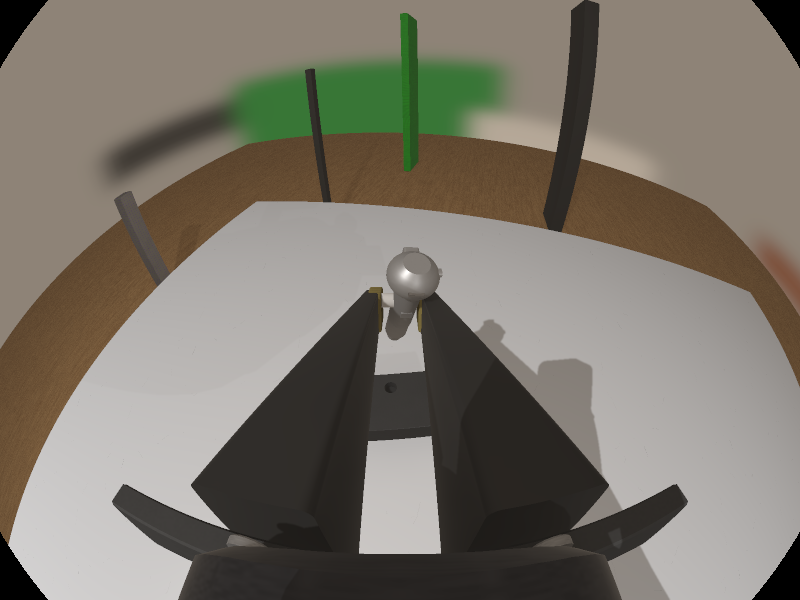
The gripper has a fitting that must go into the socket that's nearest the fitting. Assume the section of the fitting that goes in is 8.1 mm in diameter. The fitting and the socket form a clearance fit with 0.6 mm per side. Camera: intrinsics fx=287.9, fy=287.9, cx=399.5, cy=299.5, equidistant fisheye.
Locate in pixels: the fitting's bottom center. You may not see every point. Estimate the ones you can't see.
[394, 334]
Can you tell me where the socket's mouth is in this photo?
[390, 387]
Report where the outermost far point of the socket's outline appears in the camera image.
[390, 382]
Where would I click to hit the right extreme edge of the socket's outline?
[397, 387]
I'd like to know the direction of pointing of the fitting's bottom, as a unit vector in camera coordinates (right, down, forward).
[-0.16, 0.53, 0.83]
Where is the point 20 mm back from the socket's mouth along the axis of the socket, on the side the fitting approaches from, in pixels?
[389, 373]
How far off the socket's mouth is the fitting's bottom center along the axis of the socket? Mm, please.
62.3 mm
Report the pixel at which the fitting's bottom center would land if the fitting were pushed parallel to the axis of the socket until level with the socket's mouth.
[397, 387]
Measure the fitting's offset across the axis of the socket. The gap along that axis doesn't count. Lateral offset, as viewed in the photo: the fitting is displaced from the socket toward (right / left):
Right
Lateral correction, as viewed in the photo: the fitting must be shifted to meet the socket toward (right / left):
Left
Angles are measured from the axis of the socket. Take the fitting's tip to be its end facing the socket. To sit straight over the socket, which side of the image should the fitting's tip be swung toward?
Right
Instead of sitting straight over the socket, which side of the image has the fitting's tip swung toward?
Left
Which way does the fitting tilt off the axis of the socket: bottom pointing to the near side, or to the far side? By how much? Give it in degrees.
Far side, 15 degrees
